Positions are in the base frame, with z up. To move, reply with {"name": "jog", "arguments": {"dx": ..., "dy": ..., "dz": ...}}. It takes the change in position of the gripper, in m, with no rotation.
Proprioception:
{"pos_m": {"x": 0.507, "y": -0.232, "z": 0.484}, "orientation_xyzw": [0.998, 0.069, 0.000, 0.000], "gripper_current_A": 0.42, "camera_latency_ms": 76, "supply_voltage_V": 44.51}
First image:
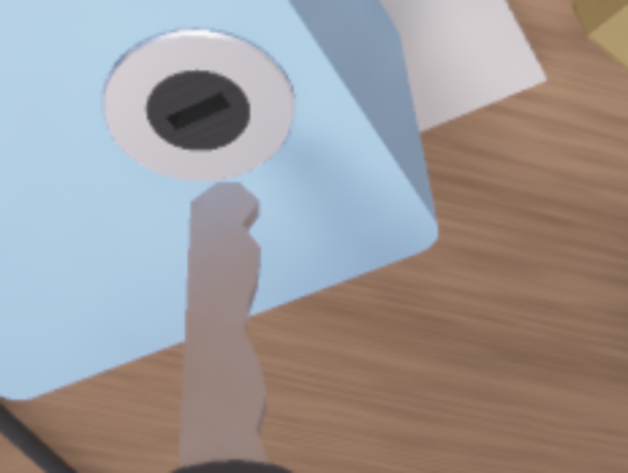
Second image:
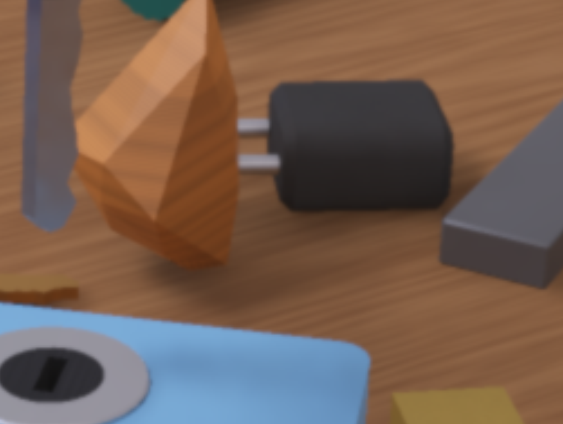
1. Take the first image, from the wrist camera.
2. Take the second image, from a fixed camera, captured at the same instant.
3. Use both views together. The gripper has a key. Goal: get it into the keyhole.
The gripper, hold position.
{"name": "jog", "arguments": {"dx": 0.000, "dy": 0.000, "dz": 0.000}}

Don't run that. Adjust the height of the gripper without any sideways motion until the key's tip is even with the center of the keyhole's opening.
{"name": "jog", "arguments": {"dx": 0.000, "dy": 0.000, "dz": -0.019}}
